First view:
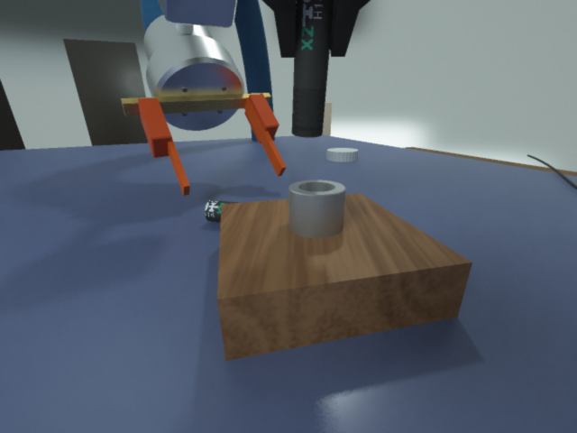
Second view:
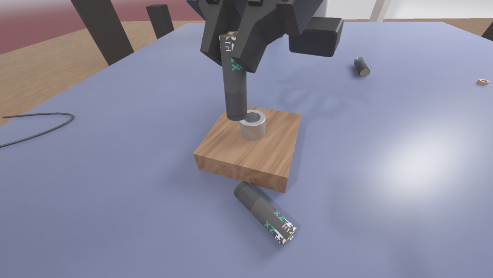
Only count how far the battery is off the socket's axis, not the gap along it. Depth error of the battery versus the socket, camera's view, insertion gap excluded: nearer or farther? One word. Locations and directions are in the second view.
nearer

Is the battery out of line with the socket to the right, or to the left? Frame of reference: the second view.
left

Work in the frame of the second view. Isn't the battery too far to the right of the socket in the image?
No

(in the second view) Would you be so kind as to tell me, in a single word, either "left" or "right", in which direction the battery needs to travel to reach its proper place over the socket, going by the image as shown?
right

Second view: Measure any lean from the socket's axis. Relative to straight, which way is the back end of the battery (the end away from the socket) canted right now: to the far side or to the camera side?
Far side

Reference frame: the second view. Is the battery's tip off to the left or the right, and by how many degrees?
The left, 2°

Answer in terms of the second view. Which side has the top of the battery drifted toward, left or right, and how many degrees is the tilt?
Right, 2°
